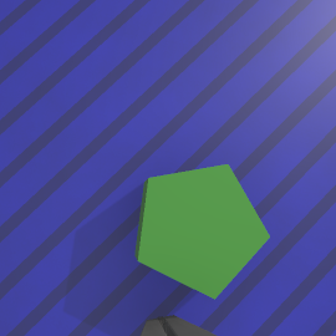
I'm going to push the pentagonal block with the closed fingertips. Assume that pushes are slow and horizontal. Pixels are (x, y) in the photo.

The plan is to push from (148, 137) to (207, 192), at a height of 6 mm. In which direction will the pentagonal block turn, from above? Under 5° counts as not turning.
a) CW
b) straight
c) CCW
a
